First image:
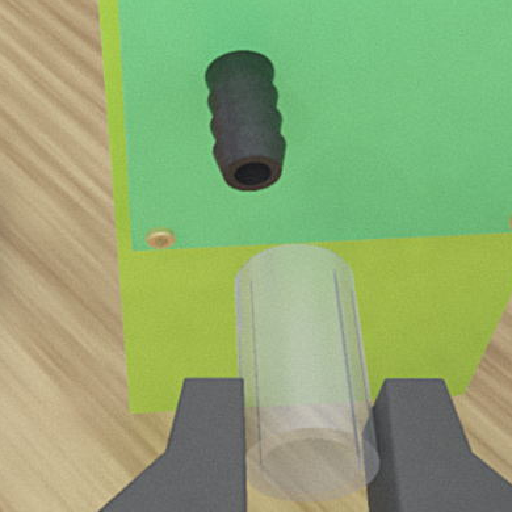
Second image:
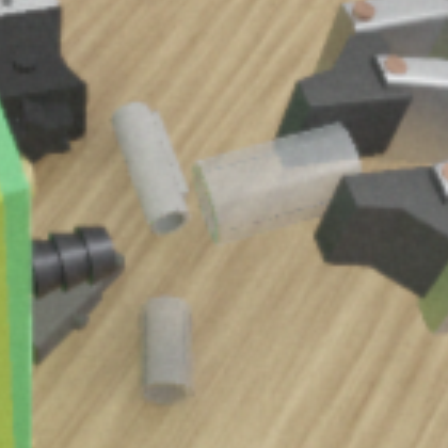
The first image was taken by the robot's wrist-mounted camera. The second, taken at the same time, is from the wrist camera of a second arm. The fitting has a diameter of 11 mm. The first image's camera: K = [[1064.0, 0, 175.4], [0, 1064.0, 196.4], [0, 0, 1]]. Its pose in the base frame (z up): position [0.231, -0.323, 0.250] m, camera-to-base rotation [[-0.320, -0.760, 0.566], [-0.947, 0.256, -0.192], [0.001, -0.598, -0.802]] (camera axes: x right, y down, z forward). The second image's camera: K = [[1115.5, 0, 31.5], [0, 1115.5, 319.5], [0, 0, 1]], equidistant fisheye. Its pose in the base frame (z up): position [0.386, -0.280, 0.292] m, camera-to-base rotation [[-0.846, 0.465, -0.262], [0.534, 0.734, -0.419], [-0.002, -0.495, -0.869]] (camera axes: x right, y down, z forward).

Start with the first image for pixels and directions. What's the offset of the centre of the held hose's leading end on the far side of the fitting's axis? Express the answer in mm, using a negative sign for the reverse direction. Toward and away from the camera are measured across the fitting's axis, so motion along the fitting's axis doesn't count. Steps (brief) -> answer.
The first image: leading end at (293,283), fitting at (252,174)
The second image: leading end at (205,204), fitting at (108,249)
Let g be the gap along the axis, d the offset away from the first image's camera, and s the offset to the right in the first image
s ≈ 3.5 mm
In the first image it looks 15.1 mm out along the axis: 0.79 g + 0.61 d - 0.01 s = 15.1
In the second image it looks 19.0 mm out along the axis: 0.97 g - 0.21 d - 0.09 s = 19.0
Solving: g = 19.7 mm, d = -0.8 mm
=> -0.8
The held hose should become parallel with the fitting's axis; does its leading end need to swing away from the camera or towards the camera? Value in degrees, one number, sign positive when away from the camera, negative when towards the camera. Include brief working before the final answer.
If it were straight, the held hose would be seen about 59° from end-on
It's seen about 49° from end-on
Its rear end leans 59 - 49 = 10° towards the camera, so its leading end points away from the camera
=> -10
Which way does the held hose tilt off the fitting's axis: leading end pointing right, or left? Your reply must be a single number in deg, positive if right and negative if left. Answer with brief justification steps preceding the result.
Leading end at (293,283)
20 mm back along its center line: (305,408)
If it were straight, that would be at (314,422)
The difference has a component of 7.5 px left
At about 8.33 px/mm, that's 7.5 / 8.33 = 0.9 mm
Its rear end leans asin(0.9 / 20) = 3° that way, so its leading end points right
=> 3
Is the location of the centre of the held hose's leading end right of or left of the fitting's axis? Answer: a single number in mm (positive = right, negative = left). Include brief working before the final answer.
Leading end at (293,283), fitting at (252,174)
Gap along the axis ≈ 19.6 mm
Pushed straight on, it lands at (276,167)
Its miss has a component of 24.6 px right
Scale that way ≈ 6.95 px/mm
Offset = 24.6 / 6.95 = 3.5 mm
=> 3.5
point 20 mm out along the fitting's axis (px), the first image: (268,291)
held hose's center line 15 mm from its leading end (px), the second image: (283,182)
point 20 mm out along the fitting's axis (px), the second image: (213,222)
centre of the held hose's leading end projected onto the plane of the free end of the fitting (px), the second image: (102,229)
